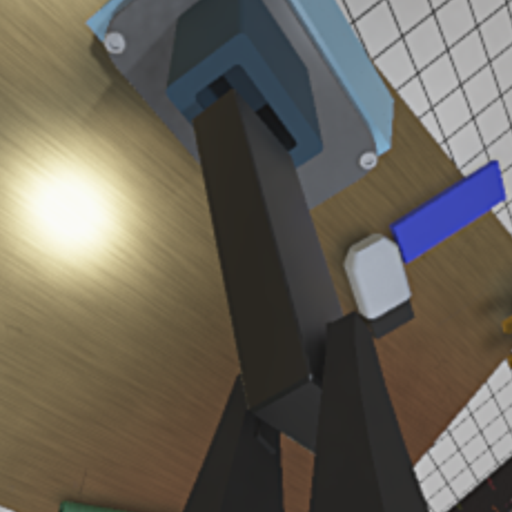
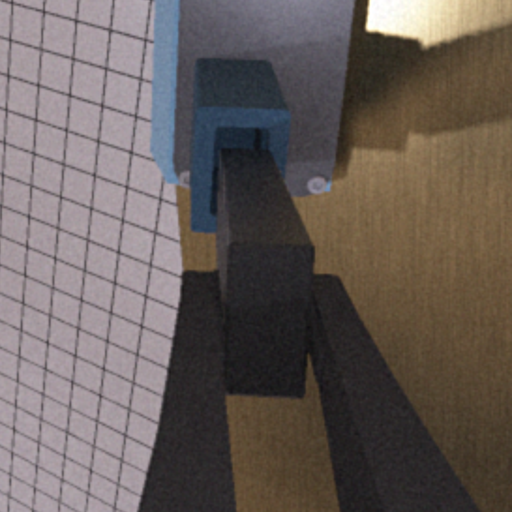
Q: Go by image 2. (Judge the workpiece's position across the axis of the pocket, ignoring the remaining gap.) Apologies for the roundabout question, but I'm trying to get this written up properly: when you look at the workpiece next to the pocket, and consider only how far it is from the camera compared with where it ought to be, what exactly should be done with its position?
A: Move it closer to the camera
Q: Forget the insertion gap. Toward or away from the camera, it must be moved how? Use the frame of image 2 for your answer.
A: Toward the camera
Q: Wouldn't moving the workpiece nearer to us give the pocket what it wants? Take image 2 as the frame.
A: Yes
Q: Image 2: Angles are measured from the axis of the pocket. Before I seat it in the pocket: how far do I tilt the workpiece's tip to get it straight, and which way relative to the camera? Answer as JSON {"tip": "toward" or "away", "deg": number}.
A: {"tip": "toward", "deg": 11}
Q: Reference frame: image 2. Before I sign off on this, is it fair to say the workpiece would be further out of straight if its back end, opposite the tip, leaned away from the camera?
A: No
